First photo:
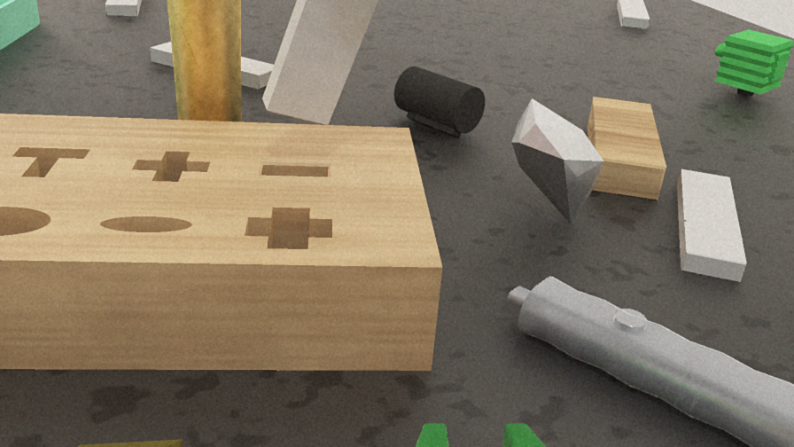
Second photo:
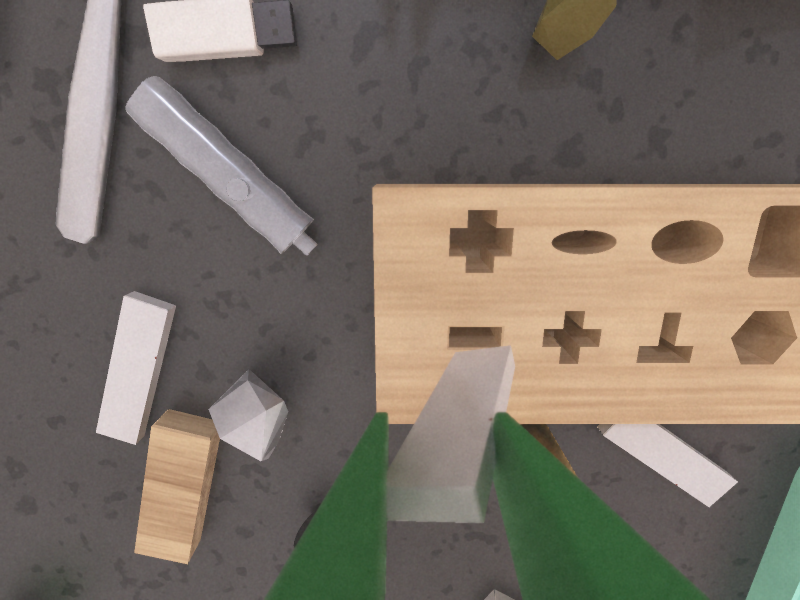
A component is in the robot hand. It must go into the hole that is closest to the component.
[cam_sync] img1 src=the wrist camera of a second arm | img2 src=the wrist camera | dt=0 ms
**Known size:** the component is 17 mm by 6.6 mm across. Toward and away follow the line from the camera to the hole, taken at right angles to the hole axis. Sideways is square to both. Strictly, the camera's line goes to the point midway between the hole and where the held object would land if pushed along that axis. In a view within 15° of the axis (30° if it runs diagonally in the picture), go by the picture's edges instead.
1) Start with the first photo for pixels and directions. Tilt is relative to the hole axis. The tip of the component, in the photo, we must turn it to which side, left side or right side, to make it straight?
right

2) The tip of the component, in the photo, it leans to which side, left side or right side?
left

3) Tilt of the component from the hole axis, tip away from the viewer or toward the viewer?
away

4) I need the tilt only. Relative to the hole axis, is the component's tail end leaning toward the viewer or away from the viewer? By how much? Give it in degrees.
toward, 3 deg

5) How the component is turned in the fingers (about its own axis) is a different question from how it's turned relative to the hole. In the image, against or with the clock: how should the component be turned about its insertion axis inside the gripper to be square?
with the clock

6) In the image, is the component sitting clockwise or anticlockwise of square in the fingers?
anticlockwise

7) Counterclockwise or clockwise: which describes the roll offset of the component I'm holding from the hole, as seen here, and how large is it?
Counterclockwise, 15°.

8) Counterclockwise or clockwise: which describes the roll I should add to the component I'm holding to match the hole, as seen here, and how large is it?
Clockwise, 15°.

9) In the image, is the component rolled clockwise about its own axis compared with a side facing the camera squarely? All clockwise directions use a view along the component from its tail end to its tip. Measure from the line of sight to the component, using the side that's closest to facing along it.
no
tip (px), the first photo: (295, 112)
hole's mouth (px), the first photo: (295, 169)
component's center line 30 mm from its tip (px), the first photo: (335, 5)
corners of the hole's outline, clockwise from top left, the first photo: (262, 162), (328, 164), (328, 176), (260, 174)
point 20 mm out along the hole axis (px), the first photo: (295, 98)
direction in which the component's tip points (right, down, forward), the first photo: [-0.39, 0.81, 0.45]
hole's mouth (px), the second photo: (475, 338)
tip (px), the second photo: (484, 358)
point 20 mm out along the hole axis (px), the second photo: (487, 363)
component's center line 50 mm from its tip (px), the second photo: (449, 451)
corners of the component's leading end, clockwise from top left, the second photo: (455, 351), (510, 344), (515, 365), (460, 371)
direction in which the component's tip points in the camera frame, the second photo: [0.32, -0.25, 0.91]
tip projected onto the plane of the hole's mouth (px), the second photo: (475, 338)
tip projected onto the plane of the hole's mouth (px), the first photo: (294, 169)

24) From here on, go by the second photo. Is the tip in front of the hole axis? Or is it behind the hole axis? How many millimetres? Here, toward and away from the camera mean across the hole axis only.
behind, 0.1 mm

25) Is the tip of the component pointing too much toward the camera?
No

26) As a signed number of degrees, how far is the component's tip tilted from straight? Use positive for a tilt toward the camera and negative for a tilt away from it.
-10°
